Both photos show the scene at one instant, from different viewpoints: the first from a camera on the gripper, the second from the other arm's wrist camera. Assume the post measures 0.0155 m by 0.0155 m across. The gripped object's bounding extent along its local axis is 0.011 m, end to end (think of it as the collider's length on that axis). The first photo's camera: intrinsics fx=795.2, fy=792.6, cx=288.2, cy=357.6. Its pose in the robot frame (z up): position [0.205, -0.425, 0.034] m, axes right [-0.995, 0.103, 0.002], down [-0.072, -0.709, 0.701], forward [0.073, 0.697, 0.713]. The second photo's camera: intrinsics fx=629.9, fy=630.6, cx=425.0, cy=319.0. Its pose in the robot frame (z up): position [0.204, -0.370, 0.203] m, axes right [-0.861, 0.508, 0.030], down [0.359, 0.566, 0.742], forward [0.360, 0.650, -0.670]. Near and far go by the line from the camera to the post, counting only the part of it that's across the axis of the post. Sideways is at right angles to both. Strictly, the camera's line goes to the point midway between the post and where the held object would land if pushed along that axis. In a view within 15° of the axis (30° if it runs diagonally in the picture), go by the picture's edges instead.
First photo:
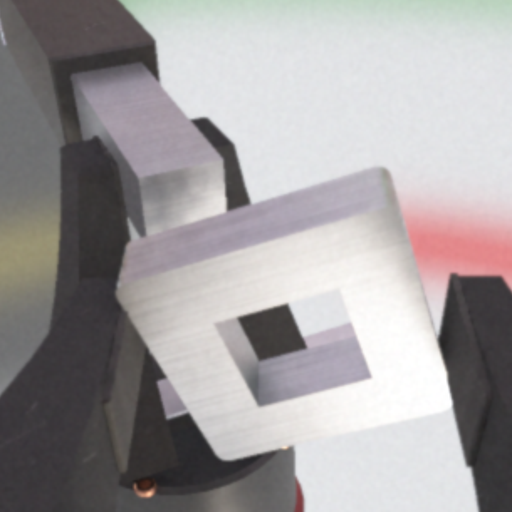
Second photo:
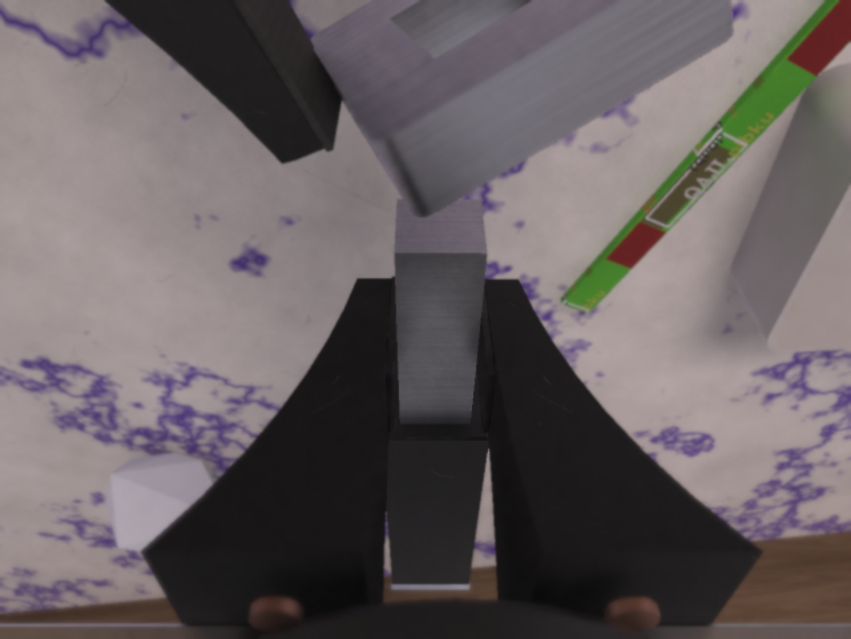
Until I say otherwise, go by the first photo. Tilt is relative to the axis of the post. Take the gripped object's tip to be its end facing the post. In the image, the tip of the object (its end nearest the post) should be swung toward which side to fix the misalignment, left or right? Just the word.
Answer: left

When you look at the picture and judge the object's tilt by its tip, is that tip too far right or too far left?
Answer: The tip is too far right.

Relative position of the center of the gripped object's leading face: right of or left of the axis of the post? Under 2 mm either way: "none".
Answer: Right

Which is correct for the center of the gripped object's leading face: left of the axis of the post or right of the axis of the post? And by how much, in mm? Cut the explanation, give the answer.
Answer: Right, 5.0 mm

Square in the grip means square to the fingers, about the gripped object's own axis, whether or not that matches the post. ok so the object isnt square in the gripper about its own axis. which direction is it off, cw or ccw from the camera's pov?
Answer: ccw

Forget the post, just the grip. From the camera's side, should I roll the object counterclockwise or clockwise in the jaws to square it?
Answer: clockwise

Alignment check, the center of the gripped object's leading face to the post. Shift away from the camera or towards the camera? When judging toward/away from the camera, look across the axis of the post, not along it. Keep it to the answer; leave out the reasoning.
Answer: Towards

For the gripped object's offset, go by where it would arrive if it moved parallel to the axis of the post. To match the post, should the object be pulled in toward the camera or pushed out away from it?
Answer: Pulled in

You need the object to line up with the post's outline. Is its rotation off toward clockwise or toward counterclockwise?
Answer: It's off toward counterclockwise.

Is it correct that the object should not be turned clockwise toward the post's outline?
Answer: No

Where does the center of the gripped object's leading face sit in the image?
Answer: [294, 306]

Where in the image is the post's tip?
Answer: [185, 207]

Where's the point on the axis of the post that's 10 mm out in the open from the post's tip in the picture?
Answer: [205, 234]

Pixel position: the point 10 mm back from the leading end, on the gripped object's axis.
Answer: [296, 347]

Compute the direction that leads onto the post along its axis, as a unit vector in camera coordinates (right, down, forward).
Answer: [-0.42, -0.61, 0.67]

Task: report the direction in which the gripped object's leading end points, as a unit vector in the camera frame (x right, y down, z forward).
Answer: [-0.02, -0.69, 0.72]

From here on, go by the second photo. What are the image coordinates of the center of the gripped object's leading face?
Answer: [504, 74]

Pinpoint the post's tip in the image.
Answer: [439, 224]

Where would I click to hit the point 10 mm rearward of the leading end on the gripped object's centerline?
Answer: [479, 4]

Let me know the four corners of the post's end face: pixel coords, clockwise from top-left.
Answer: [396, 199], [481, 199], [487, 253], [394, 252]

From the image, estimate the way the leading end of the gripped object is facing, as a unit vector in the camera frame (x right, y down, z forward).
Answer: [0.40, 0.63, 0.67]

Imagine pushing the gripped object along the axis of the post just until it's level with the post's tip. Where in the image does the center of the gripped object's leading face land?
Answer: [487, 242]

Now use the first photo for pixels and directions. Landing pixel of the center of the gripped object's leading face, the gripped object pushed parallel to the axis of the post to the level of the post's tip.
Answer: [228, 219]

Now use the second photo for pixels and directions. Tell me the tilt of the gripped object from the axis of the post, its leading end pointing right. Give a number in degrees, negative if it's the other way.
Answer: 24

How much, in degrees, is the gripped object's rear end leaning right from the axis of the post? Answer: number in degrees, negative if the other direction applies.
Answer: -24

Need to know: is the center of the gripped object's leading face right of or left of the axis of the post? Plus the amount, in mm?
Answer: Right, 8.4 mm

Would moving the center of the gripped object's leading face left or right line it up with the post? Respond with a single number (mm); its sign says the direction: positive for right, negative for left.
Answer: -8.4
